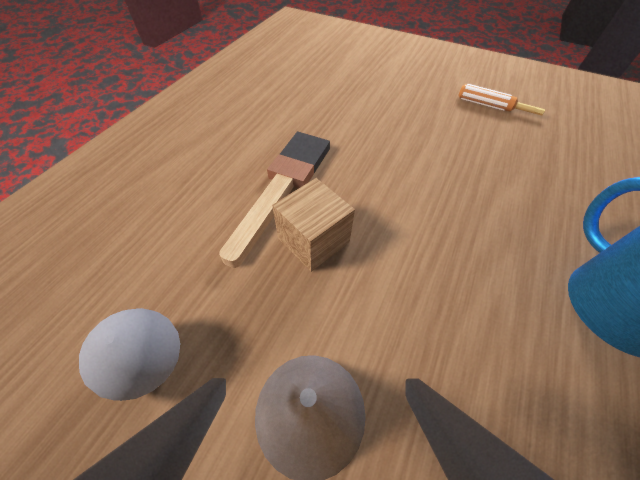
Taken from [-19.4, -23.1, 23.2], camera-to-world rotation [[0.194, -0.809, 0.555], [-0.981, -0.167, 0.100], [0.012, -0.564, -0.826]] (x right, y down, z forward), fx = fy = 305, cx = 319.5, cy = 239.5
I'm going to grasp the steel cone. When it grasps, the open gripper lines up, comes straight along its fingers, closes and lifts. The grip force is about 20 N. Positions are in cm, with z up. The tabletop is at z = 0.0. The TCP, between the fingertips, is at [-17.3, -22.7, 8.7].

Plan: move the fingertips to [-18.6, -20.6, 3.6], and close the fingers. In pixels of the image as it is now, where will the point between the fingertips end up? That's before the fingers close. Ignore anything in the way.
[274, 418]

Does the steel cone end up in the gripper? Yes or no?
No

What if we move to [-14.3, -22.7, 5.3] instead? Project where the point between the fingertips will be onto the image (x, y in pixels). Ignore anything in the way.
[326, 340]

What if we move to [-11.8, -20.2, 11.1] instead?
[287, 244]
